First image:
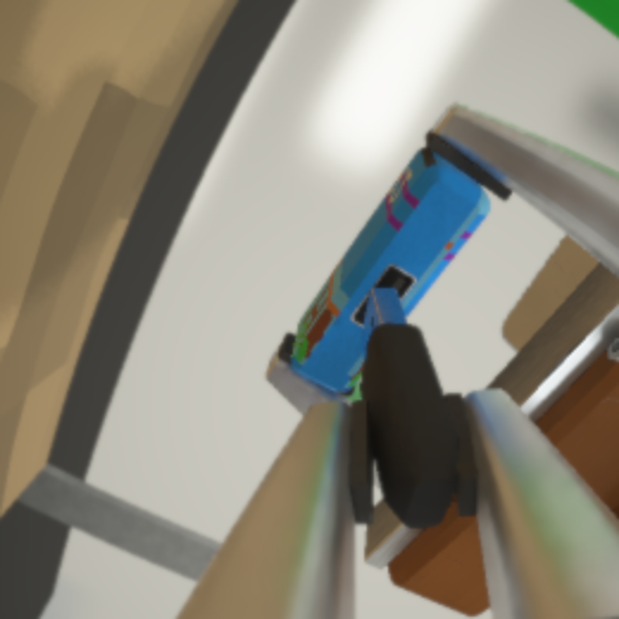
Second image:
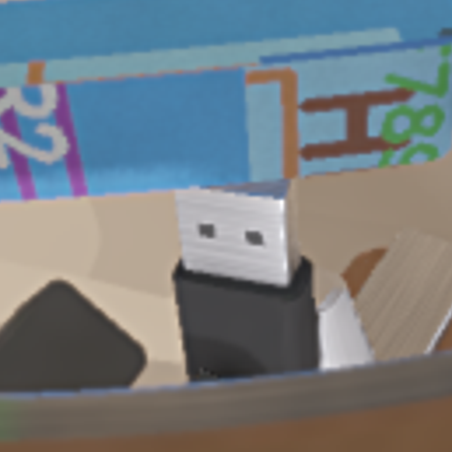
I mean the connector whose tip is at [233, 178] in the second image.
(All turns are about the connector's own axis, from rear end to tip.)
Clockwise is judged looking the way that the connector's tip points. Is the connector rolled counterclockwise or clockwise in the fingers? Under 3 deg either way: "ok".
clockwise

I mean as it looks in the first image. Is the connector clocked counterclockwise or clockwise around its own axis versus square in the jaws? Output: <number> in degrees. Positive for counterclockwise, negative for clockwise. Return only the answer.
-15

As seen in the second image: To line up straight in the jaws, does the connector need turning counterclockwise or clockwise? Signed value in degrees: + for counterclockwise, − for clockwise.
-15

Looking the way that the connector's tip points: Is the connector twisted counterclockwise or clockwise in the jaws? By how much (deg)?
15 deg clockwise
